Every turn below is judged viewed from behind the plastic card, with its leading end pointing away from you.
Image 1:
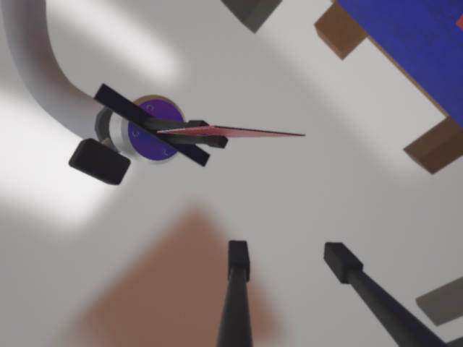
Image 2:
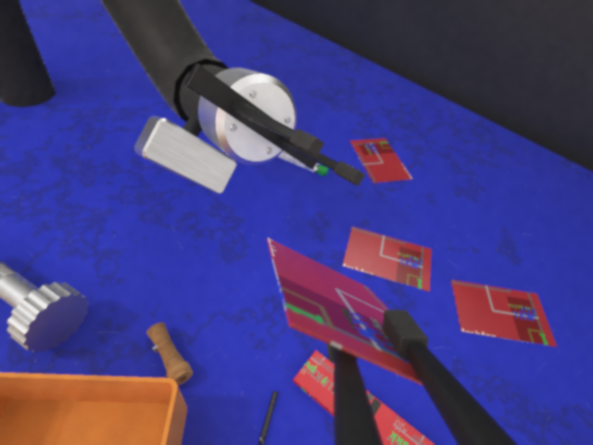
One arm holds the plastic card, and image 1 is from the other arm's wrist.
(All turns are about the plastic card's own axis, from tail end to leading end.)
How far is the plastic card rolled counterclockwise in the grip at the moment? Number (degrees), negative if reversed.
-27

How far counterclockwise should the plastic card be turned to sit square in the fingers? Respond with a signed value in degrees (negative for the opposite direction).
27
